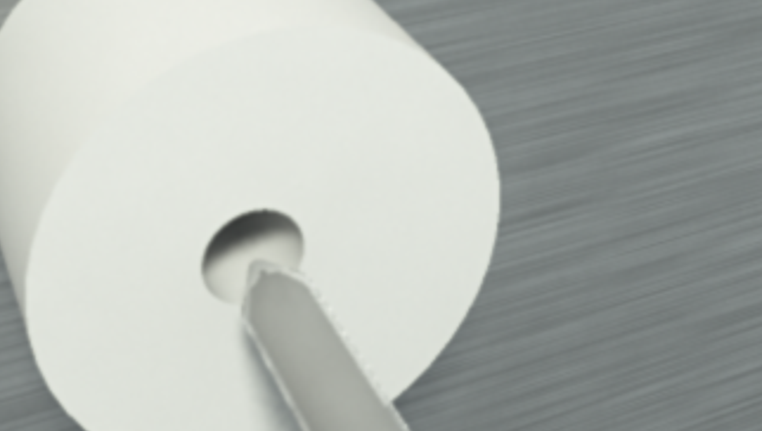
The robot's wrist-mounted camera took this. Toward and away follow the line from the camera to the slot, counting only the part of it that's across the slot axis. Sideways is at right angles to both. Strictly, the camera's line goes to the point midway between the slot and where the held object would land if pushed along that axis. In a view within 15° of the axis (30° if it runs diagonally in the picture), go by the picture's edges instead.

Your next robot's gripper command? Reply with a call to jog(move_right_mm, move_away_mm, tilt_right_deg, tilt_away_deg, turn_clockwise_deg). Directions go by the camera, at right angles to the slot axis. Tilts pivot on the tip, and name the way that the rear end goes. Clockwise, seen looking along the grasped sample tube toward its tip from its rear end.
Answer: jog(0.2, -1.2, 0, 0, 0)
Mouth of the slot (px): (253, 257)
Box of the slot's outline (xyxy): [201, 209, 304, 305]
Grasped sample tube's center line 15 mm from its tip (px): (304, 345)
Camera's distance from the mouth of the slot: 16.3 cm
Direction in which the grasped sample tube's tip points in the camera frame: [-0.43, -0.30, 0.85]
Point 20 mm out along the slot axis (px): (317, 364)
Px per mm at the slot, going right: 9.5
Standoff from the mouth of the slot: 0 mm
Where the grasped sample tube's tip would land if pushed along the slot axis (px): (256, 266)
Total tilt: 0°
